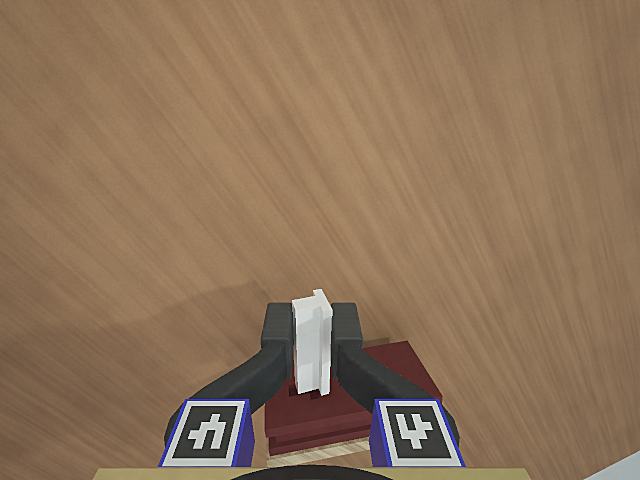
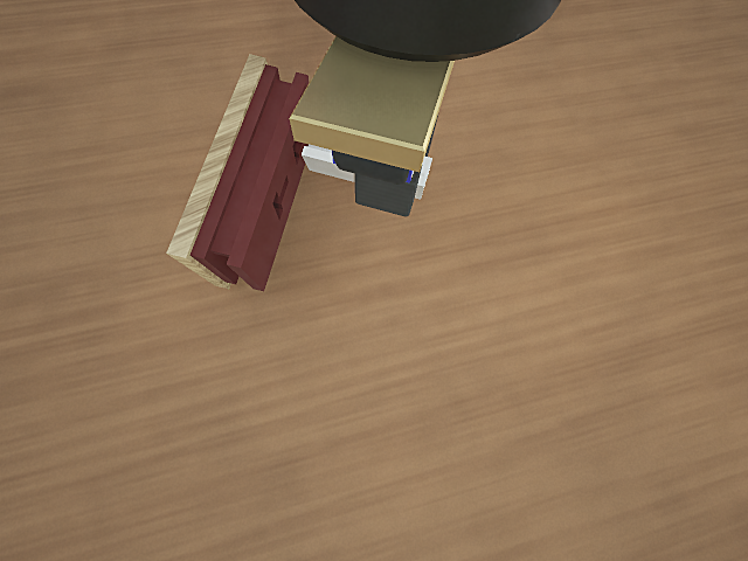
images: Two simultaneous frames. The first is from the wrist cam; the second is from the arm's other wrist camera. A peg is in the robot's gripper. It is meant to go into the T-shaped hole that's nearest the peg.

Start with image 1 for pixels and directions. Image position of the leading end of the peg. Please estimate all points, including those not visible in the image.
[310, 384]

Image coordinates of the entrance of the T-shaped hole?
[303, 388]

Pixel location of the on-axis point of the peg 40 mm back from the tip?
[310, 313]

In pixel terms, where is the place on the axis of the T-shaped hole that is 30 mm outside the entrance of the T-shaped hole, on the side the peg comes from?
[296, 335]

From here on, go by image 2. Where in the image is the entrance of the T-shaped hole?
[299, 142]

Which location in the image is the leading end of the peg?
[310, 147]

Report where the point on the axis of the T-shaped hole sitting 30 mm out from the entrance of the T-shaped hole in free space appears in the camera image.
[373, 161]

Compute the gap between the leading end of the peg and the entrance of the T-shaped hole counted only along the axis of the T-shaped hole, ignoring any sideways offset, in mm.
5.8 mm

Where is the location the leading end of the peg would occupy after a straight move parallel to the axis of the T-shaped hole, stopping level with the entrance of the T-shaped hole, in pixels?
[296, 144]

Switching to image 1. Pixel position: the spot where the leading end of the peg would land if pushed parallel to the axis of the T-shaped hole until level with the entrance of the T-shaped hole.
[311, 394]

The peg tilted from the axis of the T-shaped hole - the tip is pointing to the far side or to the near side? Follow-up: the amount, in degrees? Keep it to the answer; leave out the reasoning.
Far side, 6°

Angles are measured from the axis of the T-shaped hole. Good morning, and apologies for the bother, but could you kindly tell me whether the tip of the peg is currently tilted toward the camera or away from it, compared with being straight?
Away

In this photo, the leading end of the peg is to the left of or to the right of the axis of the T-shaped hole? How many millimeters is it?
Right, 3.5 mm

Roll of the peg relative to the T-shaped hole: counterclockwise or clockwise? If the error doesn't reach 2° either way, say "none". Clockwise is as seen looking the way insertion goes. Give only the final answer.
Counterclockwise

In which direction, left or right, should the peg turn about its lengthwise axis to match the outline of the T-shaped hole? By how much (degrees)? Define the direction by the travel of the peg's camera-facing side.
Left, 9°

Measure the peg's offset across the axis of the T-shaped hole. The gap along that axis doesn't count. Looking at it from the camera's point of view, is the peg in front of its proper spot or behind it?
front

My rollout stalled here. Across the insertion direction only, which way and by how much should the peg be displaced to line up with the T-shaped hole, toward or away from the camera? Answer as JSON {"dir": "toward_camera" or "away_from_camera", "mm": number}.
{"dir": "away_from_camera", "mm": 3.8}
